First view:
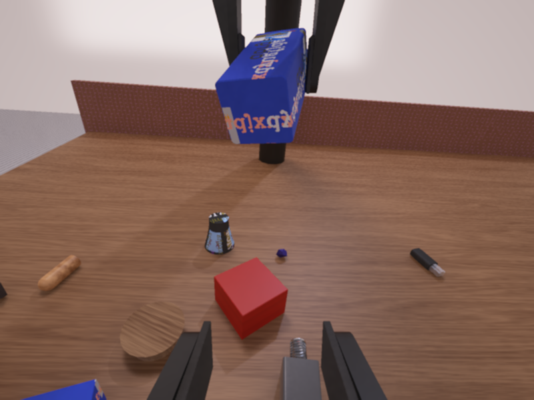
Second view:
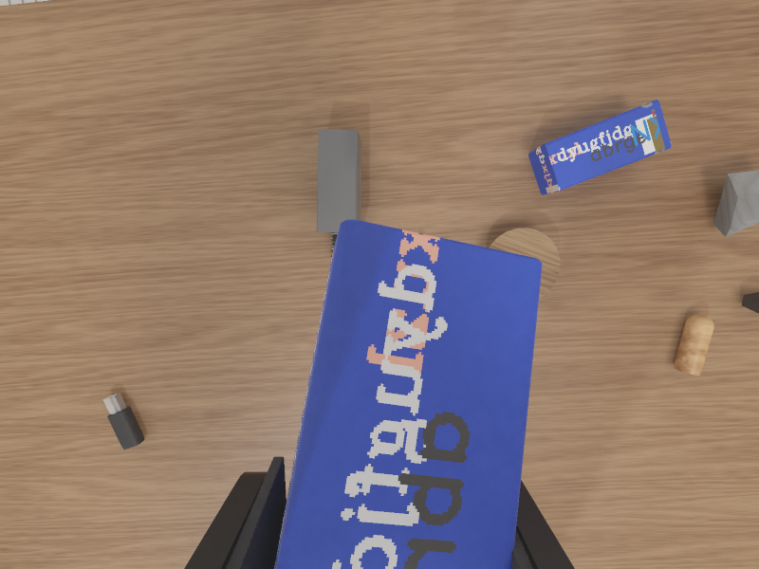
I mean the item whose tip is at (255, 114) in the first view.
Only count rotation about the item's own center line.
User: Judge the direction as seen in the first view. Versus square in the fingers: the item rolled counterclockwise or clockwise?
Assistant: counterclockwise
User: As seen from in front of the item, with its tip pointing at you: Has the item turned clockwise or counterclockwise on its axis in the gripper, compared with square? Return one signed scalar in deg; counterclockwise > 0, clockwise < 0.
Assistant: 10
